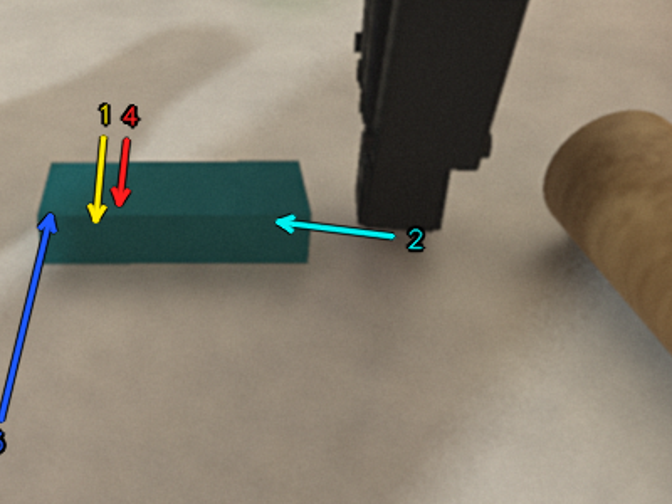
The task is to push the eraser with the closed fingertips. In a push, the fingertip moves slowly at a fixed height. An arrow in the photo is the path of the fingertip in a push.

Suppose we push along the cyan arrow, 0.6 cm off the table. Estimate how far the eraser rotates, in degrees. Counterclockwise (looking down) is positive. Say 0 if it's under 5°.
0
